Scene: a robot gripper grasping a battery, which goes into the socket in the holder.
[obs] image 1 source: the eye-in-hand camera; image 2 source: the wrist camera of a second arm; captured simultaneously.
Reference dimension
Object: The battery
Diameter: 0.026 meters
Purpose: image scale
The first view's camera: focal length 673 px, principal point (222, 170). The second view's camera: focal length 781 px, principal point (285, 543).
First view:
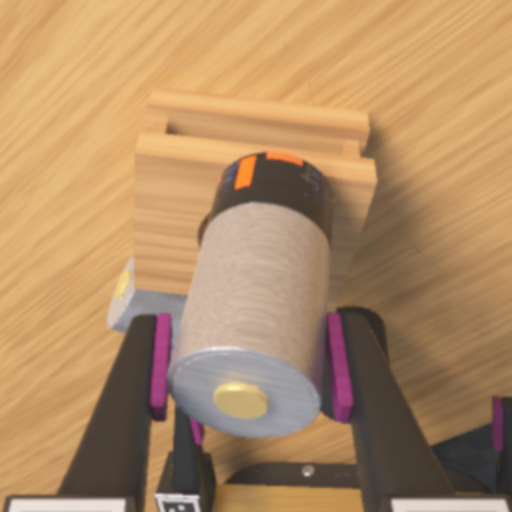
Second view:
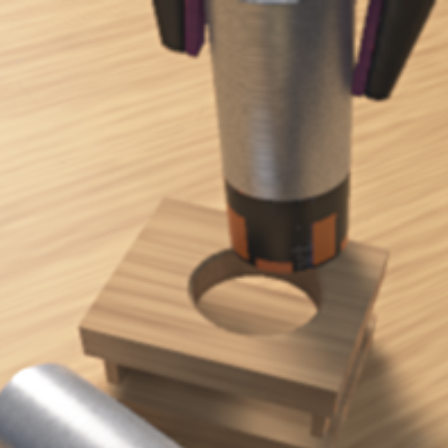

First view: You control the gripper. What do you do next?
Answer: Swing the battery's tail end 5° right, pivoting on its tip. Move the battery 4 mm left and 16 mm farther from the camera. Then guide it straight in.
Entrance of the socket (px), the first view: (257, 241)
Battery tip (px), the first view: (274, 196)
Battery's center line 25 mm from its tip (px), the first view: (260, 282)
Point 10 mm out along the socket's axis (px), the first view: (255, 273)
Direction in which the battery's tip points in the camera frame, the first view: [0.17, -0.63, 0.76]
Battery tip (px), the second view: (289, 237)
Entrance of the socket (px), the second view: (257, 288)
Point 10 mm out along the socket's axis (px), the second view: (258, 247)
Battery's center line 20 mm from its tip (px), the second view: (285, 146)
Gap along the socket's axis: 2 mm
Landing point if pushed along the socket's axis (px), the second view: (288, 243)
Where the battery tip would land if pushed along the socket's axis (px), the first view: (275, 191)
